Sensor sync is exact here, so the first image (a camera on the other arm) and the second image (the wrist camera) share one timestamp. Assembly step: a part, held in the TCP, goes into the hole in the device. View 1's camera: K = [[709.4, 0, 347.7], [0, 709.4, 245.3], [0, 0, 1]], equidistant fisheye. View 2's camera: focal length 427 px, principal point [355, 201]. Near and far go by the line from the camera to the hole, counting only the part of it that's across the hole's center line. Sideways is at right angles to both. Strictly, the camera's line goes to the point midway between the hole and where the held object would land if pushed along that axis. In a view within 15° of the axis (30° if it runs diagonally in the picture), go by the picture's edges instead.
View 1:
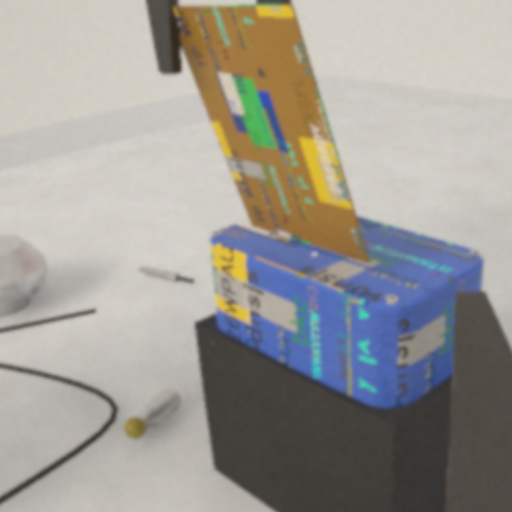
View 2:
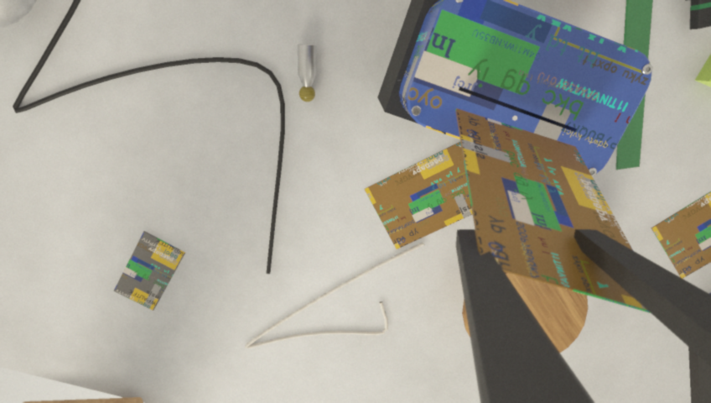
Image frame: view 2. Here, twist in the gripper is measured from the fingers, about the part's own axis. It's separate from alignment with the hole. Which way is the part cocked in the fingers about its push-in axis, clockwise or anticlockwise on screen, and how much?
clockwise, 16°
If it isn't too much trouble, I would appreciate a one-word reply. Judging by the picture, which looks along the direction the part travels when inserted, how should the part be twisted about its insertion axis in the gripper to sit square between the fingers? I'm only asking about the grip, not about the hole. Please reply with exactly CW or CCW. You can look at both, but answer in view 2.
CCW
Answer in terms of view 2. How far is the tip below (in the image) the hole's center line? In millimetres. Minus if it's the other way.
7.2
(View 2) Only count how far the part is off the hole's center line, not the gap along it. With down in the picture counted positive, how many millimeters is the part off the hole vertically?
7.2 mm
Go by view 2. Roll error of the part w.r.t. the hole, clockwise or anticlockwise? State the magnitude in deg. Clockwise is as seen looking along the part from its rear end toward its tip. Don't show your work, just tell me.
2 deg anticlockwise
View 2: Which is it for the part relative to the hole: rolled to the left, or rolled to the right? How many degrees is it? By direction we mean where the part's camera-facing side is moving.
2 deg left
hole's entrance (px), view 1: [322, 251]
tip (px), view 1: [307, 243]
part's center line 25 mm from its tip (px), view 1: [285, 182]
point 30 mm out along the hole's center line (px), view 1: [319, 168]
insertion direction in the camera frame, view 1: [0.01, 0.93, 0.37]
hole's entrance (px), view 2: [518, 109]
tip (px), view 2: [516, 128]
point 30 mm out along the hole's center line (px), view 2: [548, 120]
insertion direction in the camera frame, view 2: [0.00, -0.33, 0.94]
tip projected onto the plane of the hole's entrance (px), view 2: [511, 126]
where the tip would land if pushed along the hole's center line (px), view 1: [307, 258]
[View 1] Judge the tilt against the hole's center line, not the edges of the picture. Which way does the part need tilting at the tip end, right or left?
Left
